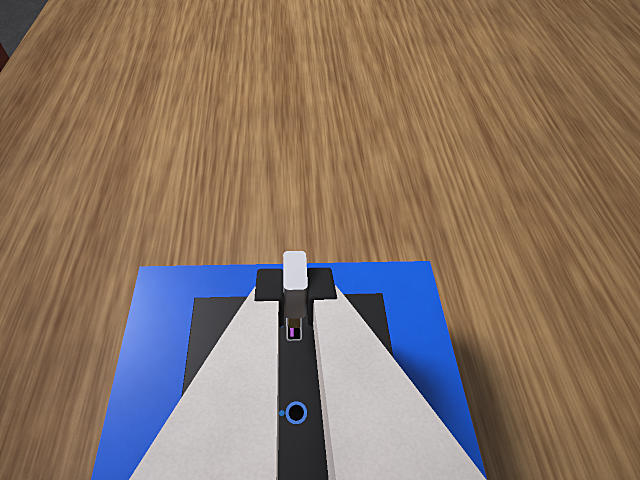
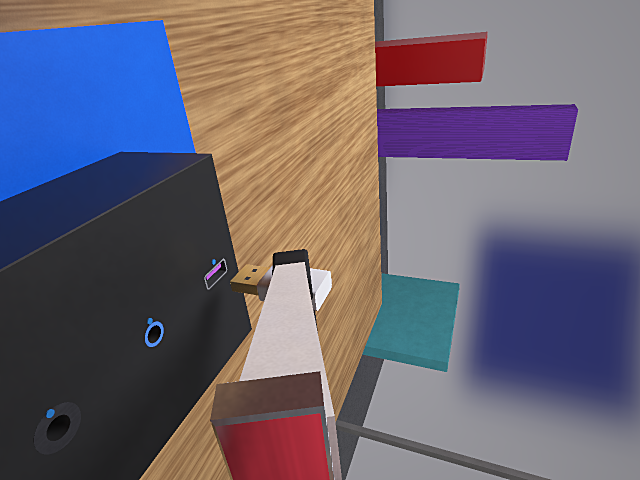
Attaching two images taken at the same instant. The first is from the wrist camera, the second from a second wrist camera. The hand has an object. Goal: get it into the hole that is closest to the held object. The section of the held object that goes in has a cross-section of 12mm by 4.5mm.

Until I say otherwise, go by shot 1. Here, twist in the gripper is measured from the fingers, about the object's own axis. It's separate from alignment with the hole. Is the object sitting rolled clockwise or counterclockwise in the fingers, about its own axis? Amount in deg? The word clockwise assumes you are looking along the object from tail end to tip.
0°
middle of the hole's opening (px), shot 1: (293, 324)
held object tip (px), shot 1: (294, 314)
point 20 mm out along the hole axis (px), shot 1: (294, 303)
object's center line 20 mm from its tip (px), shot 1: (294, 290)
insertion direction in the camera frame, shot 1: [-0.04, 0.58, 0.81]
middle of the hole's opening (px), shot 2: (216, 273)
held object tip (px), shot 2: (239, 277)
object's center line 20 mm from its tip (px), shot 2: (286, 284)
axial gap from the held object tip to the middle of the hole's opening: 10.3 mm
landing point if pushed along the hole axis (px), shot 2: (216, 273)
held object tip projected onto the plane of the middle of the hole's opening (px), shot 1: (293, 324)
